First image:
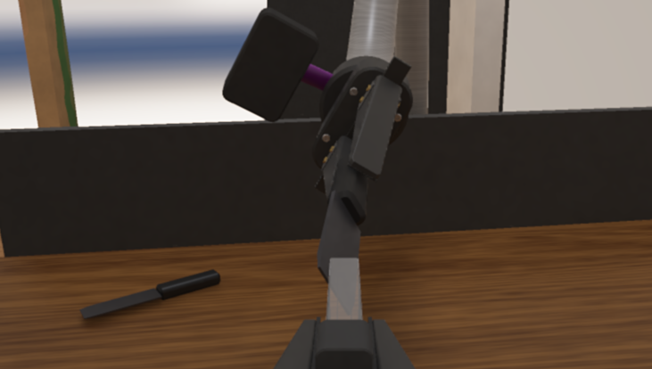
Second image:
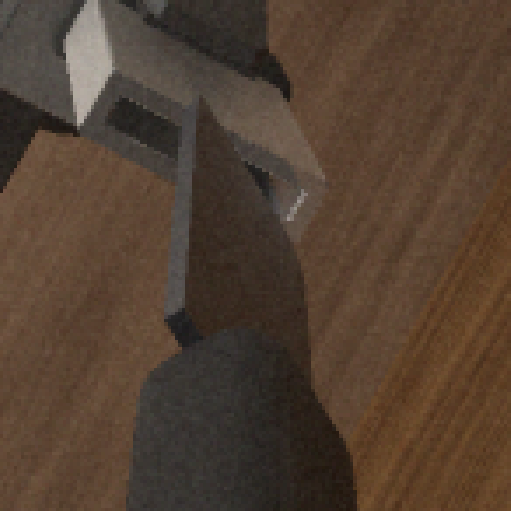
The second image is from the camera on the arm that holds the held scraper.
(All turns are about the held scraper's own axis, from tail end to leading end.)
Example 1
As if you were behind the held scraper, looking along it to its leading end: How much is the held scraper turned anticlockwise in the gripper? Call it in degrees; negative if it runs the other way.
30
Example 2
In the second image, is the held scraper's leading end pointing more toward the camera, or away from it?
Away
